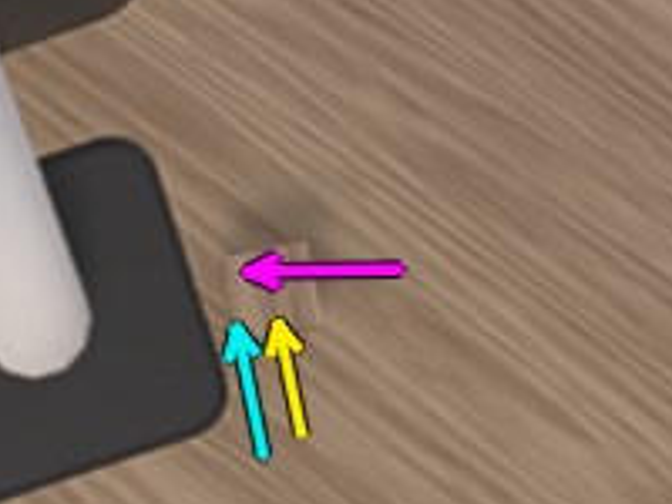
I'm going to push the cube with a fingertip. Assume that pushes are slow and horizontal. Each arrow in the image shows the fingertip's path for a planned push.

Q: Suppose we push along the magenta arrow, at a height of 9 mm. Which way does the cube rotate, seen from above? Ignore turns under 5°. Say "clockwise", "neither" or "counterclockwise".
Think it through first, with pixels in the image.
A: The push goes from [399, 269] to [248, 271].
In the image, it goes mostly left.
The center of mass is at [270, 295].
The push's line passes above the center of mass.
Pushing left, above the center of mass, turns it counterclockwise.
Answer: counterclockwise
